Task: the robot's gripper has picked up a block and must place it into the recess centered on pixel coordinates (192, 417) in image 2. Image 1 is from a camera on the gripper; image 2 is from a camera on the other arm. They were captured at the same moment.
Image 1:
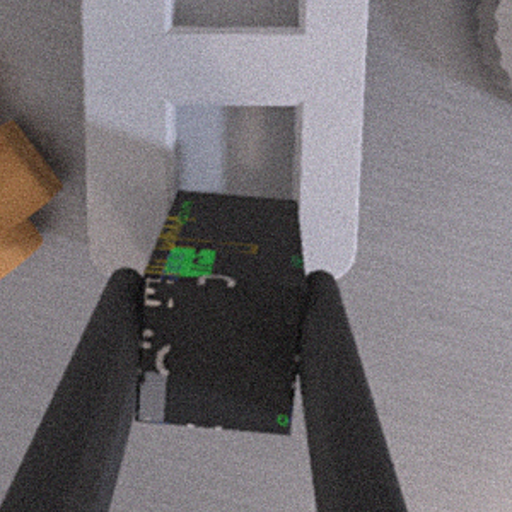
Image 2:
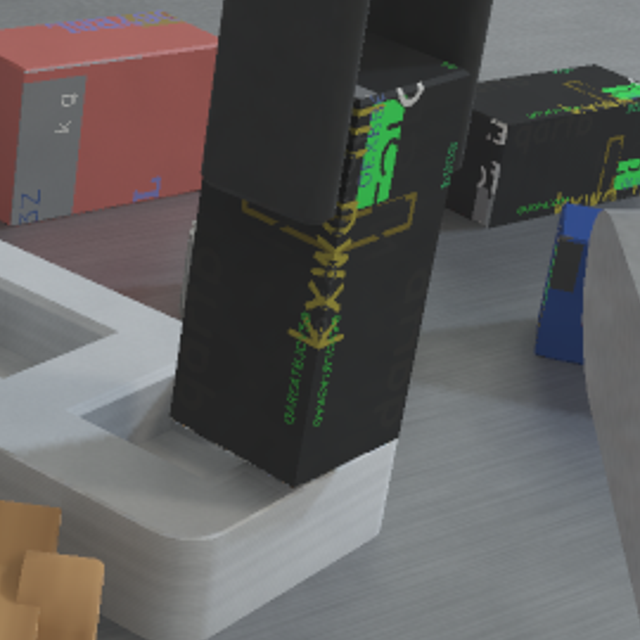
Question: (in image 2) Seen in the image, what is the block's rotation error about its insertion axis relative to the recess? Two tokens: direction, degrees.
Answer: clockwise 4

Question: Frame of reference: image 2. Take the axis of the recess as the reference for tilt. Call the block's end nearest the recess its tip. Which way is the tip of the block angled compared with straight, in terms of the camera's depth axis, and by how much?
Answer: Away from the camera, 2°

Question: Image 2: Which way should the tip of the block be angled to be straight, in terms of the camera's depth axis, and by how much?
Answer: Toward the camera, 2°

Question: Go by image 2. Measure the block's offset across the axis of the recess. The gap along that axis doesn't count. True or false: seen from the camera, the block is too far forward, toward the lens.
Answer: True

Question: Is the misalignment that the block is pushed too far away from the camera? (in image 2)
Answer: No

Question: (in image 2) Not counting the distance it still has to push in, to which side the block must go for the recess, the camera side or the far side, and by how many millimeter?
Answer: To the far side, 9 mm.

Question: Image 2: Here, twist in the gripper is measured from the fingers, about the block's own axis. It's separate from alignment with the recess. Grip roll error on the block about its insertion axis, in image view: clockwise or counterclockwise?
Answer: clockwise

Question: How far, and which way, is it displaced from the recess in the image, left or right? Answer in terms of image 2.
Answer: 13 mm right

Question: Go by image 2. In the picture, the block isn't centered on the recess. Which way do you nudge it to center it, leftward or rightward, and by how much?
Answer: Leftward, 13 mm
